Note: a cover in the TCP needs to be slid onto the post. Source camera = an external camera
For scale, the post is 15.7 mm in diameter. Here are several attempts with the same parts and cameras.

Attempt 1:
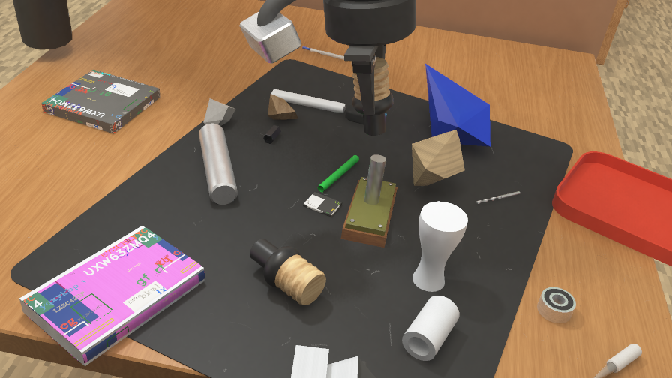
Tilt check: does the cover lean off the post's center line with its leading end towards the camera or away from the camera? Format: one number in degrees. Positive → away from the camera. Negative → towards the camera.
2.5

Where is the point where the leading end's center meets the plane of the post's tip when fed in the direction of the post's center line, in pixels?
(371, 157)

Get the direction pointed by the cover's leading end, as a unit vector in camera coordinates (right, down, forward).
[0.10, 0.84, 0.53]

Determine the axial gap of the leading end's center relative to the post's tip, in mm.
29.6 mm

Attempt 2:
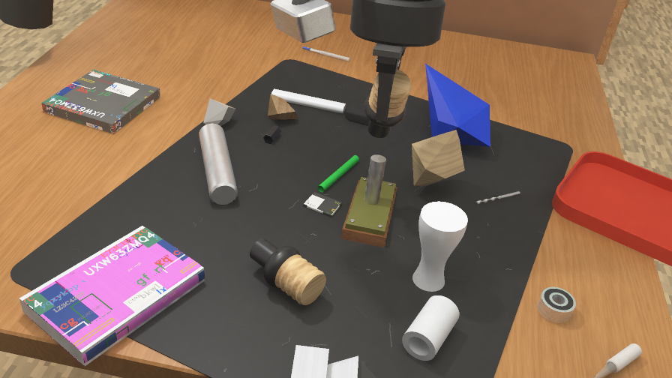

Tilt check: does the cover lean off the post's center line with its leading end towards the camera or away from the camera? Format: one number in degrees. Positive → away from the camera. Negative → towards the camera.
24.4

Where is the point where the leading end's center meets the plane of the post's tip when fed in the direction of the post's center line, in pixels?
(374, 157)

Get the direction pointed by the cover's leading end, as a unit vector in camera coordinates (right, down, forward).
[-0.14, 0.55, 0.83]

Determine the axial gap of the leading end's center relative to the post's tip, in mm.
30.8 mm

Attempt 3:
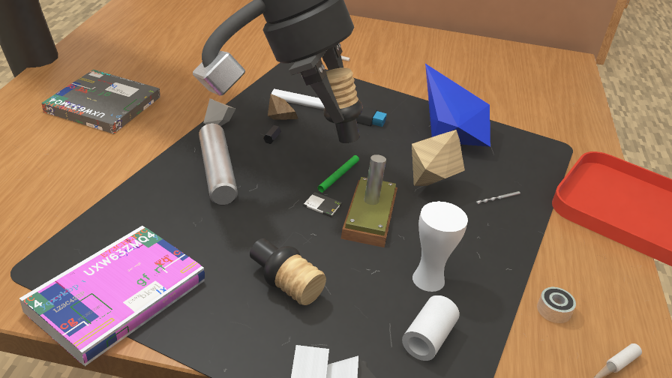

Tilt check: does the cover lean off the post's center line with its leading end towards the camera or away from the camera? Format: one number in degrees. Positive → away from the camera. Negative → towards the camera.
-2.0

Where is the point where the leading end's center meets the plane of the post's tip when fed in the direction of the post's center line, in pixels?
(348, 147)

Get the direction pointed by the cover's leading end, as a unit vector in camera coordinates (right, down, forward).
[0.21, 0.87, 0.45]

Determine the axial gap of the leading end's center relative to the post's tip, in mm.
9.9 mm
